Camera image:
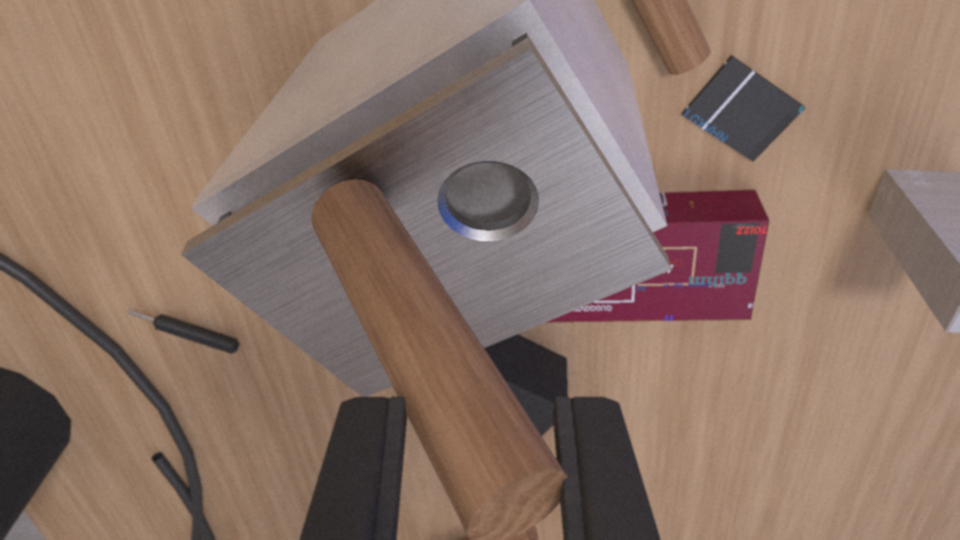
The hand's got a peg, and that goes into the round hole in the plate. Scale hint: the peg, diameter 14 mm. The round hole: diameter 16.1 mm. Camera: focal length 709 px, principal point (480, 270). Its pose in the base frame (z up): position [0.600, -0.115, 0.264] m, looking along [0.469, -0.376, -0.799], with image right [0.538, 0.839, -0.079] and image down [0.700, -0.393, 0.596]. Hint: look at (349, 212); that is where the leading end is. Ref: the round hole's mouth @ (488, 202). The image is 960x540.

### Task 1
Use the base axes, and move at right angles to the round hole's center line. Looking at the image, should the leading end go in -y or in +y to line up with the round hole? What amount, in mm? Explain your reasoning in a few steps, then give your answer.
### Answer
Move right ≈ 25.1 mm, along [0.64, 0.76, -0.09]
Move away from the camera ≈ -2.4 mm, along [0.75, -0.65, -0.11]
y: 25.1 × 0.76 + -2.4 × -0.65 = 20.6 mm
Final answer: 20.6 mm +y
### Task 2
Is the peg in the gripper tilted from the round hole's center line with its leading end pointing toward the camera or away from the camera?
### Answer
Away
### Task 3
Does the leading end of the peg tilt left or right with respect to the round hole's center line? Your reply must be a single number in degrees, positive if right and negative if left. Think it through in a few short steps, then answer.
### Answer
Leading end at (349, 212)
50 mm back along its center line: (467, 418)
If it were straight, that would be at (298, 455)
The difference has a component of 164.9 px right
At about 7.59 px/mm, that's 164.9 / 7.59 = 21.7 mm
Its tail end leans asin(21.7 / 50) = 26° that way, so its leading end points left
Final answer: -26
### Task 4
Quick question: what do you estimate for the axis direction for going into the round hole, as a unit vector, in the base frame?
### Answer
[-0.15, 0.00, -0.99]
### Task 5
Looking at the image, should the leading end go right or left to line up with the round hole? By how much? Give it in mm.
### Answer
25.1 mm right
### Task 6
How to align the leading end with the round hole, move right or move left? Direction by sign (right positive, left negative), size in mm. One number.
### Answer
25.1
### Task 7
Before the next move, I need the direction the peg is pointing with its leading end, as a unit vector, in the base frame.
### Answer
[-0.35, -0.38, -0.86]
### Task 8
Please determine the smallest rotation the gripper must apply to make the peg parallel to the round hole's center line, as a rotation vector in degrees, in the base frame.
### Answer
[22, -13, -3]
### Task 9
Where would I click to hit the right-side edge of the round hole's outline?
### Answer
(530, 207)
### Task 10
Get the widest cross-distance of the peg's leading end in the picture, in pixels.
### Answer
77
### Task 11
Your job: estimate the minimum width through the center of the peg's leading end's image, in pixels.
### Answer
60
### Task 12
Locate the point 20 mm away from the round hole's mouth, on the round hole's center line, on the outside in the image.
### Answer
(489, 277)
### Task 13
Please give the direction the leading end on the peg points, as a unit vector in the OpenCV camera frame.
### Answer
[-0.44, -0.61, 0.66]
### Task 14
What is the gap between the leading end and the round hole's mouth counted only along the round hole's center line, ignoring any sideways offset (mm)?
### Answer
4.1
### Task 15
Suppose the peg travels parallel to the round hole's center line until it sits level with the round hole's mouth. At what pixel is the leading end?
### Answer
(352, 198)
